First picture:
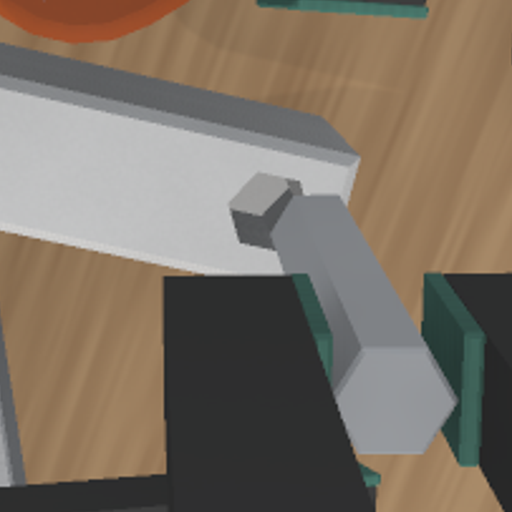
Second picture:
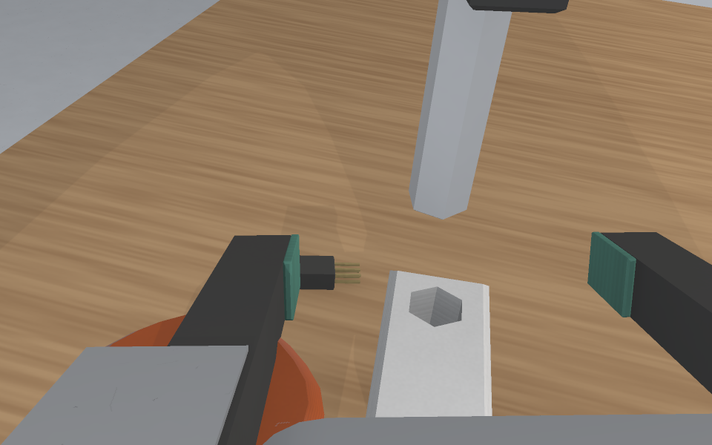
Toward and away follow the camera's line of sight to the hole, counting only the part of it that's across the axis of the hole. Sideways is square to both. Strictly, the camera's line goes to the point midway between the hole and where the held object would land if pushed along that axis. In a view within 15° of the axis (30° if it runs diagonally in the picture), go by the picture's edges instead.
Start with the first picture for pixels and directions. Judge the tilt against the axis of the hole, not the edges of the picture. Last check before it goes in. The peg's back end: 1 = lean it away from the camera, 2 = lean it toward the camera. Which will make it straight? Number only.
1
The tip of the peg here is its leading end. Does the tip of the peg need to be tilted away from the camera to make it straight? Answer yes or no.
no
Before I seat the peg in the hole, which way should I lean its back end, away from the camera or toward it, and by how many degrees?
Away from the camera, by 2 degrees.
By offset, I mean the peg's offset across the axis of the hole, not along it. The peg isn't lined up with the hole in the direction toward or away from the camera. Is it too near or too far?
Too near
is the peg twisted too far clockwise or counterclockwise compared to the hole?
counterclockwise
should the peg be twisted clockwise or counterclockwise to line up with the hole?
clockwise
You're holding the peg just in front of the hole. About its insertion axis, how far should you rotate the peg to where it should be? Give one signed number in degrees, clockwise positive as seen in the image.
+14°
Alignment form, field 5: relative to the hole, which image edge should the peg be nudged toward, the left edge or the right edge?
Left edge
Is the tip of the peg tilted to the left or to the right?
The tip is tilted to the right.
